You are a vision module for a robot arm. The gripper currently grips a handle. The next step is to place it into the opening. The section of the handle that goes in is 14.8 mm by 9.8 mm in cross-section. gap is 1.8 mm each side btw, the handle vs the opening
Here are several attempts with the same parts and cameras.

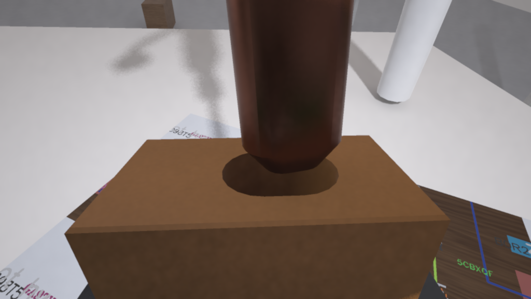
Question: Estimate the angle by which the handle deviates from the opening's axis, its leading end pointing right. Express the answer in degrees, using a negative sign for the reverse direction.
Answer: +3
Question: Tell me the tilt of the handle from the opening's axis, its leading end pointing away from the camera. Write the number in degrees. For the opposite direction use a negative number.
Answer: +2
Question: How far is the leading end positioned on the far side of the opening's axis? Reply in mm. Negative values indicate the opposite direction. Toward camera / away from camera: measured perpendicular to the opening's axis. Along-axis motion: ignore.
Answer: 0
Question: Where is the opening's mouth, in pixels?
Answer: (280, 170)

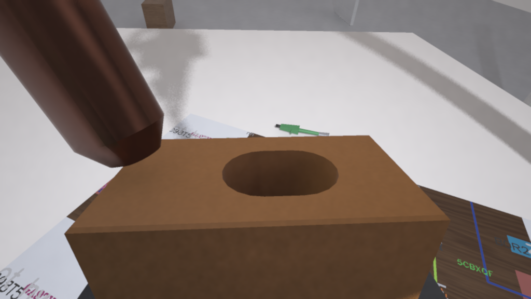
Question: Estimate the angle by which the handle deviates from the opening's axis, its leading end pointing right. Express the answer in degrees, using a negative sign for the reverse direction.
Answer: +19
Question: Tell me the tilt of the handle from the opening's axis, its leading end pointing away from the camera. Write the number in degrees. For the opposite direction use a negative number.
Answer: -7
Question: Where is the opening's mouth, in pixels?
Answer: (280, 170)

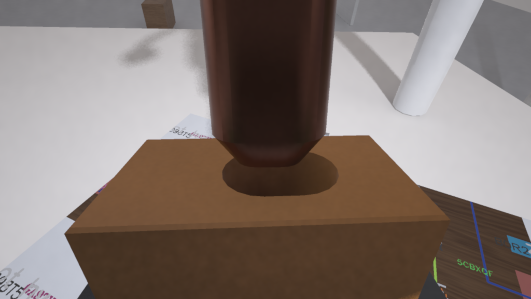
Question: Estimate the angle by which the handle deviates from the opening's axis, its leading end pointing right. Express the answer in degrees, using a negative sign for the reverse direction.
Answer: 0
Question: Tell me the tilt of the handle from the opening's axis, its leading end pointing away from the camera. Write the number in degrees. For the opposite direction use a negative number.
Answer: -5
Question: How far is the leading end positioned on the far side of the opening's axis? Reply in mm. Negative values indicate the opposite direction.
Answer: -4
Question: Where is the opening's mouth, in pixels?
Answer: (280, 170)

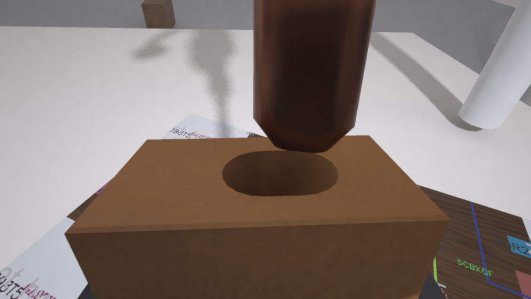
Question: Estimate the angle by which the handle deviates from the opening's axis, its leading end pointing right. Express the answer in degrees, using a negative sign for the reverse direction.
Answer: -1
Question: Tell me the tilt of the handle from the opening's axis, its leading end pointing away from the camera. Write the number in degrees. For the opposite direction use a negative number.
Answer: -3
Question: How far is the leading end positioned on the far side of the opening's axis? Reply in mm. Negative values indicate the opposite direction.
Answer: +1
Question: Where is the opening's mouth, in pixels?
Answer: (280, 170)

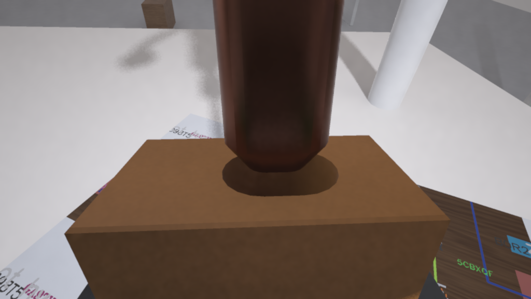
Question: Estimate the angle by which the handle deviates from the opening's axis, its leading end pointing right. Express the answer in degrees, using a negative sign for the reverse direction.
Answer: 0
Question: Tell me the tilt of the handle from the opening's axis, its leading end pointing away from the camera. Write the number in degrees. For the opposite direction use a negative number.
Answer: 0
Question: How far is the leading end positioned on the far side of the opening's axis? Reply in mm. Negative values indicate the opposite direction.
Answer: -2
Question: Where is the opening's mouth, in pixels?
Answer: (280, 170)

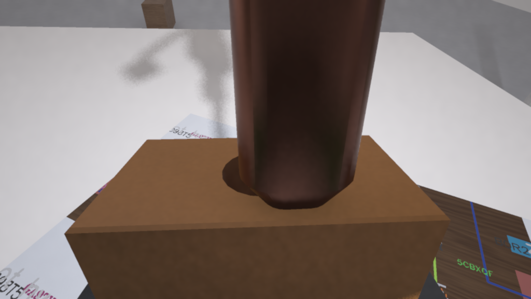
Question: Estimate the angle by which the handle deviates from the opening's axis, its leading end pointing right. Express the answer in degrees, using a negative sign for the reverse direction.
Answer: 0
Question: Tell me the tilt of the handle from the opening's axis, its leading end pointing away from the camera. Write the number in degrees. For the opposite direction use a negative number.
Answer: 0
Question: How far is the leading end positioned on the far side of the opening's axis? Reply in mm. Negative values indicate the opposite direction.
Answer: -7
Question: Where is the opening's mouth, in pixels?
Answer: (280, 170)

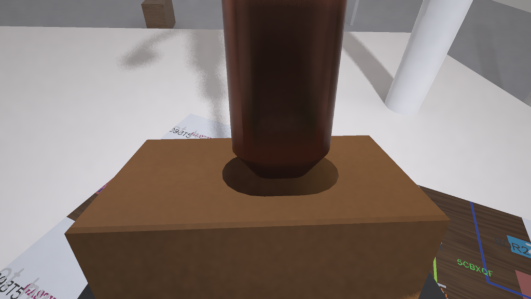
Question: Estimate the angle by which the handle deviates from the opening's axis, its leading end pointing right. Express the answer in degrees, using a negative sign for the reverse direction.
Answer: 0
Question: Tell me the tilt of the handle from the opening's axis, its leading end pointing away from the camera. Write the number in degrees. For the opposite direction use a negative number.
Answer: 0
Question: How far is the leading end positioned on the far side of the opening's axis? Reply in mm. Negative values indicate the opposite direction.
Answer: 0
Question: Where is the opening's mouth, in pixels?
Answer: (280, 170)

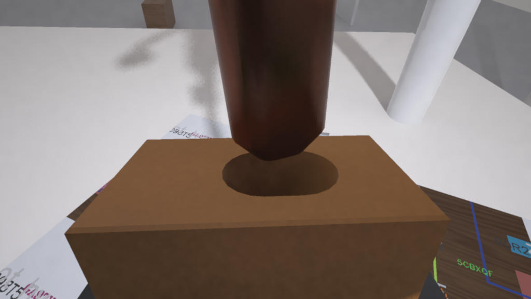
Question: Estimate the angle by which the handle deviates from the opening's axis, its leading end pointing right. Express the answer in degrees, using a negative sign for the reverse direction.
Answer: +2
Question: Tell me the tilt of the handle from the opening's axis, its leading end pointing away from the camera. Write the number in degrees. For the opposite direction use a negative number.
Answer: +11
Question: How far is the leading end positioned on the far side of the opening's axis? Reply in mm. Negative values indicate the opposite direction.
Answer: +3
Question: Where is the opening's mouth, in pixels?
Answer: (280, 170)
